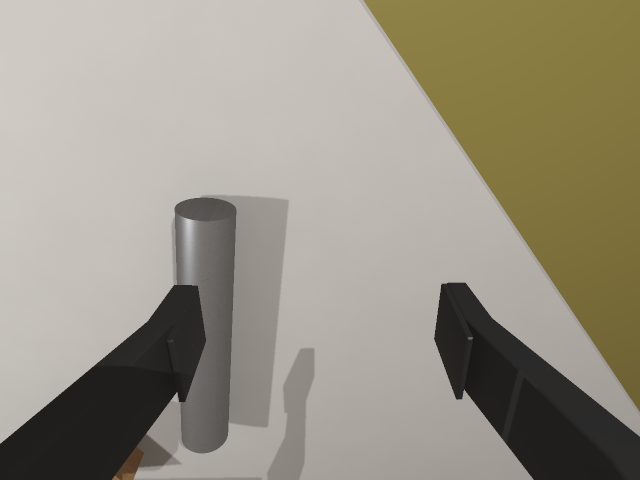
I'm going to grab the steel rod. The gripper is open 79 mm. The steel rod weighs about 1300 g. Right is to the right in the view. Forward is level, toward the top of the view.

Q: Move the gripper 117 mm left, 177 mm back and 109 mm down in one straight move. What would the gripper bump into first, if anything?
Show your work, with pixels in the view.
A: Path of the gripper's tip: (319, 312) to (159, 424)
Height above the table: 132 mm to 22 mm
After 224 mm, a finger hits the steel rod at (219, 409).
Answer: The steel rod

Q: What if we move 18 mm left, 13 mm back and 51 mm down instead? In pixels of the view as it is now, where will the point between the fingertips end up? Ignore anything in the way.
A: (279, 269)

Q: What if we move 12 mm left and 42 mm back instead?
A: (288, 405)

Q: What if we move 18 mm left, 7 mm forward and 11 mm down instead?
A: (267, 276)

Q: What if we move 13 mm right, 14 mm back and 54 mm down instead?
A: (348, 268)
